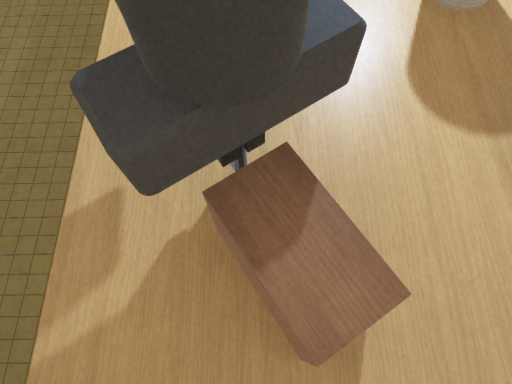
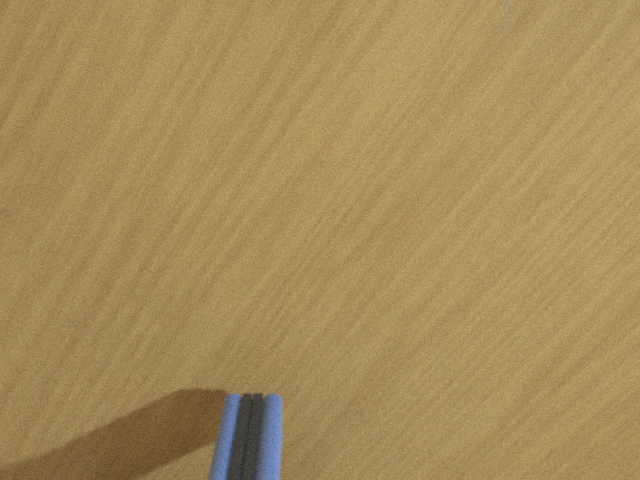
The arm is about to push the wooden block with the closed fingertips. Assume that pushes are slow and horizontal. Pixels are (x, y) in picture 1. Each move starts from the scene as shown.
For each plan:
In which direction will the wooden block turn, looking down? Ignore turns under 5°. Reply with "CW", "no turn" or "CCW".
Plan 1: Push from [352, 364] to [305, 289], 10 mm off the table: no turn
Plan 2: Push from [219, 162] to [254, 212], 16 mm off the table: no turn
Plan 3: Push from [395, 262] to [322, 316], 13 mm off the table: CW
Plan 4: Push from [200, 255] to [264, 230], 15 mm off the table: CW
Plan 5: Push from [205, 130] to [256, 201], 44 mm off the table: no turn
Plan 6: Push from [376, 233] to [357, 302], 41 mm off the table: CW
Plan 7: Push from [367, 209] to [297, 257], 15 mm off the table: no turn
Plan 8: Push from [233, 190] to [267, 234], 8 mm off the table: no turn
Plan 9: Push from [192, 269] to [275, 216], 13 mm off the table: CW
